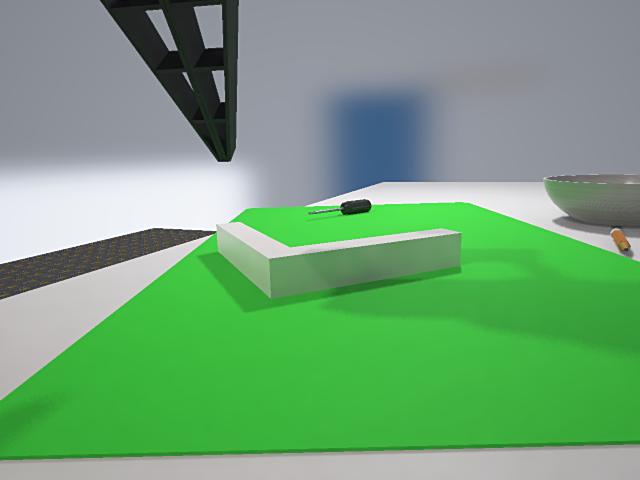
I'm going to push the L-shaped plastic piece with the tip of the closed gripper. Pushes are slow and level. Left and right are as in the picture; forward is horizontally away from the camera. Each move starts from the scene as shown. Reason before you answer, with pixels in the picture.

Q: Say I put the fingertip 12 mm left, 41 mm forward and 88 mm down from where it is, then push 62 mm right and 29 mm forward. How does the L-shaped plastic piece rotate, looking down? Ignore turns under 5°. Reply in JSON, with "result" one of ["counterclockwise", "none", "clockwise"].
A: Center of mass: (308, 254)
Path: (231, 277) to (316, 264)
Looking along the push, its line passes 15 mm right of the center of mass.
Pushing on the right turns it counterclockwise.
Answer: {"result": "counterclockwise"}

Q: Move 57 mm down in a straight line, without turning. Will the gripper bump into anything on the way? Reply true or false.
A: Path of the gripper's tip: (227, 154) to (233, 247)
Height above the table: 96 mm to 40 mm
Nothing is in the way.
Answer: false
